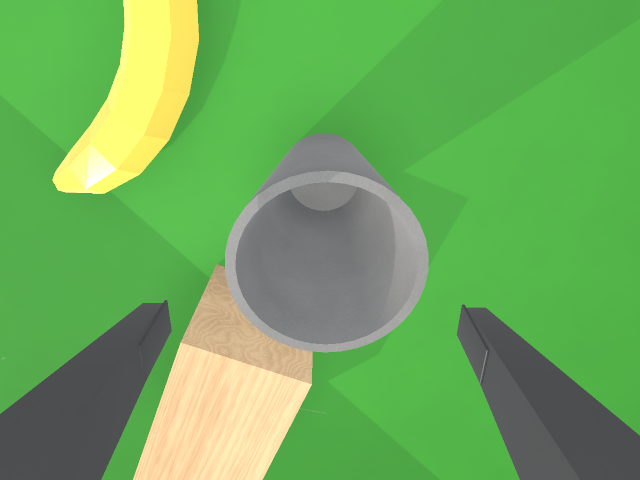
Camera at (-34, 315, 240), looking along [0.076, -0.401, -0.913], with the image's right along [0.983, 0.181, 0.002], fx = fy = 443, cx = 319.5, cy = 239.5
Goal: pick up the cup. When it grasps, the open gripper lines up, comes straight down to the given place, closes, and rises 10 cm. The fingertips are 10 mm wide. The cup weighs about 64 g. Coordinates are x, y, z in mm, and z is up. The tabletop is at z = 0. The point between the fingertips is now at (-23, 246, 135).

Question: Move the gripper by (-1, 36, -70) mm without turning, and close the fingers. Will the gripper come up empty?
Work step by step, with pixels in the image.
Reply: Open fingertips: (226, 136) and (433, 140)
Their height above the table: 66 mm
Way in: clear.
The fingers overlap it by 47 mm from their tips.
They meet a corner or a slope.
That's too steep for friction to hold.
Answer: Yes
